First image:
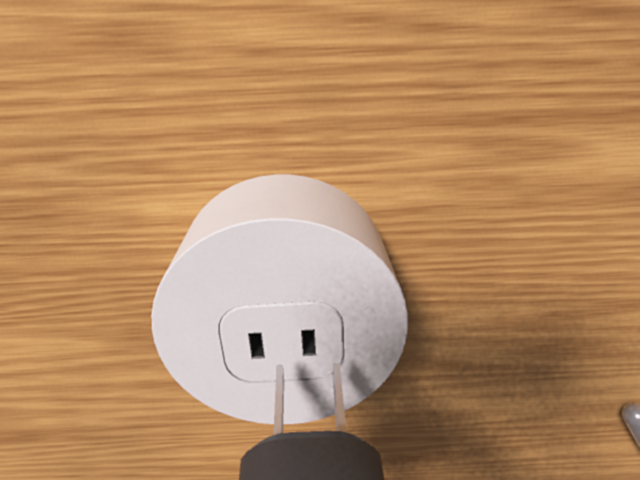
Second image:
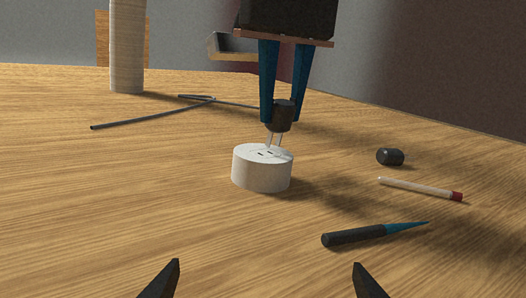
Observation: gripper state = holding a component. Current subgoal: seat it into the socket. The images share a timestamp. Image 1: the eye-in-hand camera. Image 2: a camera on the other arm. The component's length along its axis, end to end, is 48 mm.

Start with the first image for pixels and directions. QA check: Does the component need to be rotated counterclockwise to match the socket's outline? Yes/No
Yes

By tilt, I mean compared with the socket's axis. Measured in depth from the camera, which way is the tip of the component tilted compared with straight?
Toward the camera

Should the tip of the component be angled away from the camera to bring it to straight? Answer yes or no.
yes

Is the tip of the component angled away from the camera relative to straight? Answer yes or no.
no

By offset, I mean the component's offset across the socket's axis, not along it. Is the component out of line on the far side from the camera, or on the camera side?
On the far side from the camera, 1.3 mm.

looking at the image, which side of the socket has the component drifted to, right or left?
right

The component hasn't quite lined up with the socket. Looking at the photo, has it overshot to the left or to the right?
It has overshot to the right.

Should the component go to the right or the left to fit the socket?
It should go to the left.
